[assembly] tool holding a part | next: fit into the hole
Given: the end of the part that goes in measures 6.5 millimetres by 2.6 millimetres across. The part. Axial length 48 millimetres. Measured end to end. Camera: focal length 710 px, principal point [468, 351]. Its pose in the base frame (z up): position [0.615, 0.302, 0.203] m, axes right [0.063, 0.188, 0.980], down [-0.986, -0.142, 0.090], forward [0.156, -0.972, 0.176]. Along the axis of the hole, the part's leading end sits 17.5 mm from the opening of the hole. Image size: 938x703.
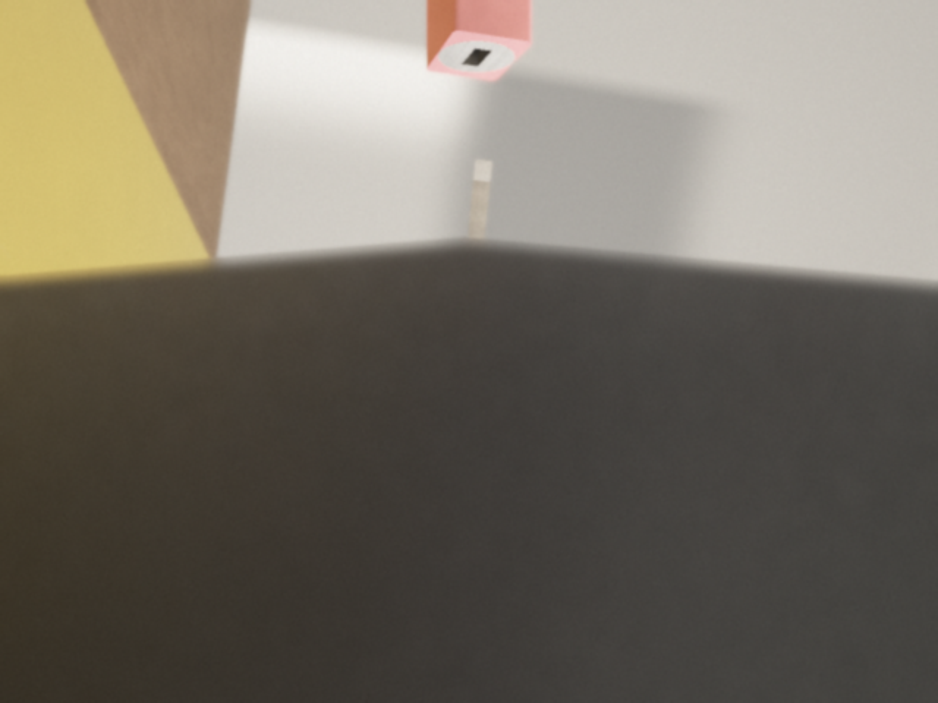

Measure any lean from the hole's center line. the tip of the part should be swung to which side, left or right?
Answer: left
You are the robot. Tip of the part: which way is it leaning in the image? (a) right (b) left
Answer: a
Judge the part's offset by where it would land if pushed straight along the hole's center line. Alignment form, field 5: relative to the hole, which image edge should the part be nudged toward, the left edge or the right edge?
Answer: Left edge
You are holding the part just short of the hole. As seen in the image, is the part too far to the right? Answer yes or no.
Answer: Yes
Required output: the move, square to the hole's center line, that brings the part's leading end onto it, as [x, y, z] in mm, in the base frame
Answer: [0.4, -3.0, -0.6]
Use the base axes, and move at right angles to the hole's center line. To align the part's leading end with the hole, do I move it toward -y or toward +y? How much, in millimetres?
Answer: -y, 3.0 mm
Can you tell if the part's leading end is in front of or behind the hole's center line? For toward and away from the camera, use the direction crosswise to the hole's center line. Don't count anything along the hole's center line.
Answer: in front
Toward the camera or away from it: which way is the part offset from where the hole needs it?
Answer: Toward
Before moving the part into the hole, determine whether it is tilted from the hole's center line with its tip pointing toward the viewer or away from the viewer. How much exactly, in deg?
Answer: toward, 17.1°
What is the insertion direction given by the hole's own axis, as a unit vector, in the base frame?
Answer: [0.99, 0.15, -0.09]
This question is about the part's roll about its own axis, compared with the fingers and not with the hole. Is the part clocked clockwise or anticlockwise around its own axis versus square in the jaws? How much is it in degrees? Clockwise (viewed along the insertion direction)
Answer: anticlockwise, 0.8°
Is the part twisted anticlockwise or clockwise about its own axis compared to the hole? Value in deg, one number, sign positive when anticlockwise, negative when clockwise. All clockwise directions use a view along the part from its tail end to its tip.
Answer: +18.5
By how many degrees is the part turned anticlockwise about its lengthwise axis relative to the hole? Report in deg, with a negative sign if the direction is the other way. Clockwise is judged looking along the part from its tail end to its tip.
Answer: +18.5
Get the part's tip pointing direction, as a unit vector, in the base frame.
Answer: [0.90, 0.44, -0.04]
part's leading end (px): [483, 160]
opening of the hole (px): [476, 57]
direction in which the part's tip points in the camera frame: [0.10, -0.95, -0.30]
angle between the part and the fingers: 88.8°
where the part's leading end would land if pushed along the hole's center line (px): [484, 50]
